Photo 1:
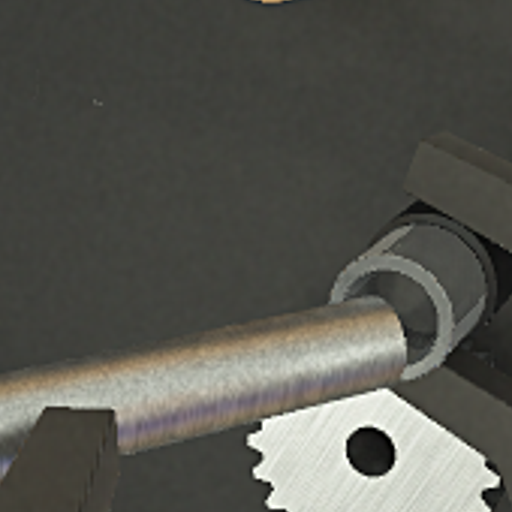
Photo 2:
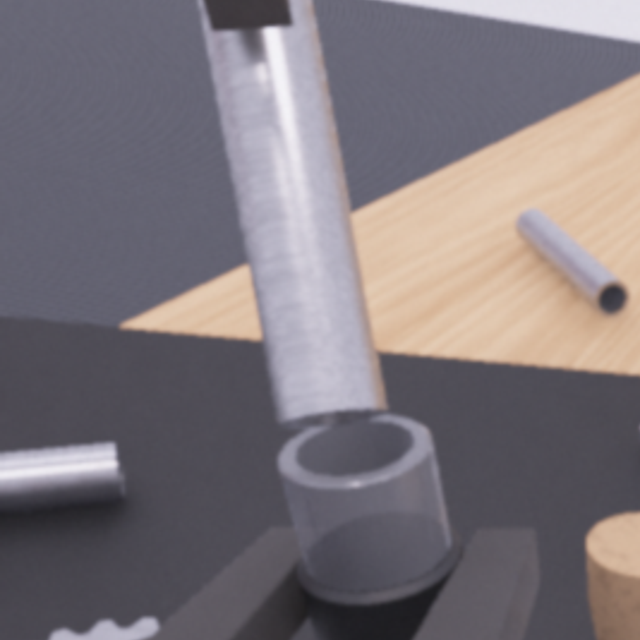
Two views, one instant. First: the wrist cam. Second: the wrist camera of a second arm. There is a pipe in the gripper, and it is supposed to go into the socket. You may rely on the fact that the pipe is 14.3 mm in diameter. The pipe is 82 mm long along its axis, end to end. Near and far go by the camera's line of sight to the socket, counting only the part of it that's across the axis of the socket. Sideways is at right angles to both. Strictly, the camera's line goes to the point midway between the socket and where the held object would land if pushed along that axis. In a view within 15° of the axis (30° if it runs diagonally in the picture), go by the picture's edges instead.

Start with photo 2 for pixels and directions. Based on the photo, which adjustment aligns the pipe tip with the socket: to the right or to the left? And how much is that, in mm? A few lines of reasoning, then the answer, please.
Leading end at (333, 418), socket at (355, 447)
Gap along the axis ≈ 5.0 mm
Pushed straight in, it lands at (341, 449)
Its miss has a component of 14.3 px to the left
Scale that way ≈ 7.5 px/mm
Offset = 14.3 / 7.5 = 1.9 mm
Answer: Right, 1.9 mm
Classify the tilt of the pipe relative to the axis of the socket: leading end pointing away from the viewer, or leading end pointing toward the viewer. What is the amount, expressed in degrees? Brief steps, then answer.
If it were straight, the pipe would be seen about 64° from end-on
It's seen about 99° from end-on
Its rear end leans 99 - 64 = 35° away from the viewer, so its leading end points toward the viewer
Answer: Toward, 35°
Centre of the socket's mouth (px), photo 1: (389, 319)
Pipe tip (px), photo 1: (378, 341)
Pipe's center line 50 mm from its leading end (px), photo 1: (72, 413)
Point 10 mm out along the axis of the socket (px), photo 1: (366, 341)
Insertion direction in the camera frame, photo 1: [0.34, -0.38, 0.86]
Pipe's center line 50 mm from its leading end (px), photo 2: (267, 61)
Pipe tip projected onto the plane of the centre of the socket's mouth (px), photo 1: (389, 331)
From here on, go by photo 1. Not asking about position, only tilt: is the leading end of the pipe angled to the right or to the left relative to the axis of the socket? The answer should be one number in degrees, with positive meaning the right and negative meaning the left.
34
